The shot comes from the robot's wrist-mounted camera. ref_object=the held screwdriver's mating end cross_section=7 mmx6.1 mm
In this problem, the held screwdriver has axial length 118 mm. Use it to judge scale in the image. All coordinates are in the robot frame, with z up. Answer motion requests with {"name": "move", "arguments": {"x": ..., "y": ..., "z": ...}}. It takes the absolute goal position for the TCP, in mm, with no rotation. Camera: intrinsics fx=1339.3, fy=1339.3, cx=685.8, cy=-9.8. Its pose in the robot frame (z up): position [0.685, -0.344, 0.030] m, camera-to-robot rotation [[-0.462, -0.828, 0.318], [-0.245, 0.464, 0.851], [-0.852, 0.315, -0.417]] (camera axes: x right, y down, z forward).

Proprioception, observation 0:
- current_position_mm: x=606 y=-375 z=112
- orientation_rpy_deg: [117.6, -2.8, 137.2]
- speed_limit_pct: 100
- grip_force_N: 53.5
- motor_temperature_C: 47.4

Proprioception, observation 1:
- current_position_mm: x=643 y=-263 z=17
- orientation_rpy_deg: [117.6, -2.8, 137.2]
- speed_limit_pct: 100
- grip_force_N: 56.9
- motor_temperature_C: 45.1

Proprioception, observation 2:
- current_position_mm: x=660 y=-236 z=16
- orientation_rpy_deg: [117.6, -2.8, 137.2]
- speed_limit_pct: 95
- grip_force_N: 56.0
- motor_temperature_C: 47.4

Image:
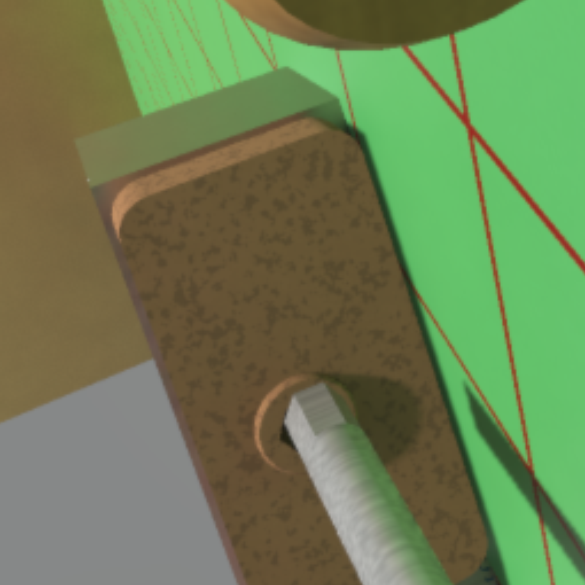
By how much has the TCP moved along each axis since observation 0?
x=54 y=139 z=-96
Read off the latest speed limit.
95%
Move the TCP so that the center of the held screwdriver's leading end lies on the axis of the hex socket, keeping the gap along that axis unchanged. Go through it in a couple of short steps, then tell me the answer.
Now at x=660 y=-236 z=16
Move by x=-6 y=4 z=0
x: 660 - 6 = 654
y: -236 + 4 = -232
z: 16 + 0 = 16
Final answer: {"name": "move", "arguments": {"x": 654, "y": -232, "z": 16}}
